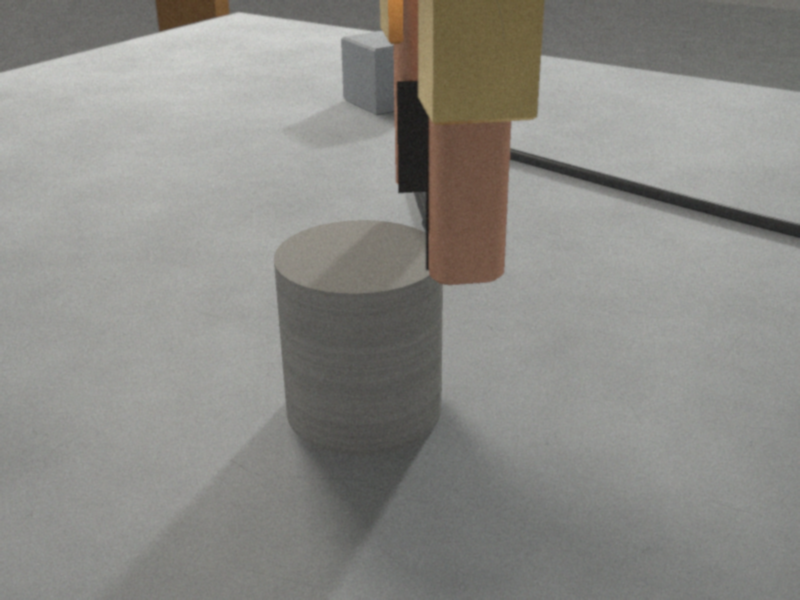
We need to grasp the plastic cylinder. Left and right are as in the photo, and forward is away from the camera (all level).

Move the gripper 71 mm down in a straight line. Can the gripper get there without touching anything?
No
